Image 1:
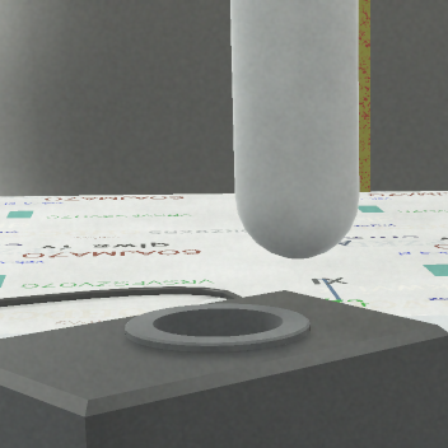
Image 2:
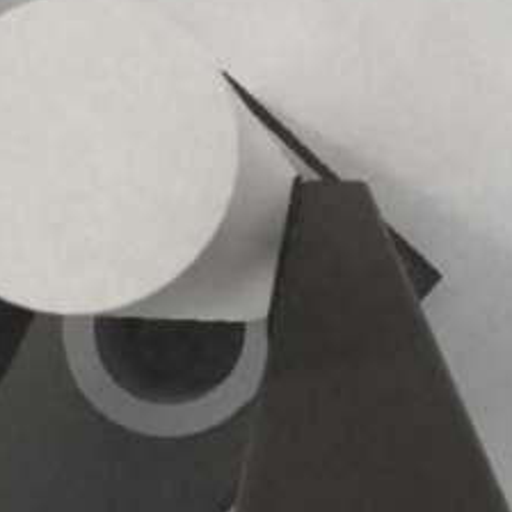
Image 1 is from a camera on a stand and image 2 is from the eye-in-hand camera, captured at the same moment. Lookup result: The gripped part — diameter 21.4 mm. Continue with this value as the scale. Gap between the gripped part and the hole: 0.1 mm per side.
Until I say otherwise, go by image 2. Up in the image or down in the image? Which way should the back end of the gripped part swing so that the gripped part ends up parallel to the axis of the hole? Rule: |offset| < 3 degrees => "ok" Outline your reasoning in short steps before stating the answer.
Tip at (250, 242)
50 mm back along its center line: (201, 216)
If it were straight, that would be at (205, 250)
The difference has a component of 33.8 px up in the image
At about 9.56 px/mm, that's 33.8 / 9.56 = 3.5 mm
Its back end leans asin(3.5 / 50) = 4° that way, so its tip points down in the image
Final answer: down
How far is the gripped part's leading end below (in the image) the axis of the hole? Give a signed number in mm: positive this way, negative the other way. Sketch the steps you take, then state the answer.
Tip at (250, 242), hole at (169, 328)
Gap along the axis ≈ 9.0 mm
Pushed straight in, it lands at (255, 241)
Its miss has a component of 86.4 px up in the image
Scale that way ≈ 7.07 px/mm
Offset = 86.4 / 7.07 = 12.2 mm
Final answer: -12.2
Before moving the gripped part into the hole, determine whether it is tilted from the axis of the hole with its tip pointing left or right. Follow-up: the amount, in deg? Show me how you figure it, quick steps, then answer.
Tip at (250, 242)
50 mm back along its center line: (201, 216)
If it were straight, that would be at (205, 250)
The difference has a component of 5.4 px left
At about 9.48 px/mm, that's 5.4 / 9.48 = 0.6 mm
Its back end leans asin(0.6 / 50) = 1° that way, so its tip points right
Final answer: 1 degree right
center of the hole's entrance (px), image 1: (218, 322)
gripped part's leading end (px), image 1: (298, 257)
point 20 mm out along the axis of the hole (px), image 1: (215, 203)
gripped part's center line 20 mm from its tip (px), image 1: (296, 141)
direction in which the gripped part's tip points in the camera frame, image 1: [-0.01, 0.98, 0.19]
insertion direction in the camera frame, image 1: [-0.02, 0.96, 0.26]
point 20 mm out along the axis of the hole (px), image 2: (147, 339)
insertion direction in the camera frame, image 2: [-0.01, 0.09, 1.00]
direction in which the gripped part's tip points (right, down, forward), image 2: [0.00, 0.16, 0.99]
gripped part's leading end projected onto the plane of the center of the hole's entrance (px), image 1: (299, 308)
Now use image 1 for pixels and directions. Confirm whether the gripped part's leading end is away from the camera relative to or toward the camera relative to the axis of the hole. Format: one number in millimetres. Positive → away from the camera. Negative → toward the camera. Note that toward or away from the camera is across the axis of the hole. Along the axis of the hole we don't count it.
10.3
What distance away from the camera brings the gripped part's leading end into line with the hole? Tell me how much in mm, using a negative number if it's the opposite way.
-10.3
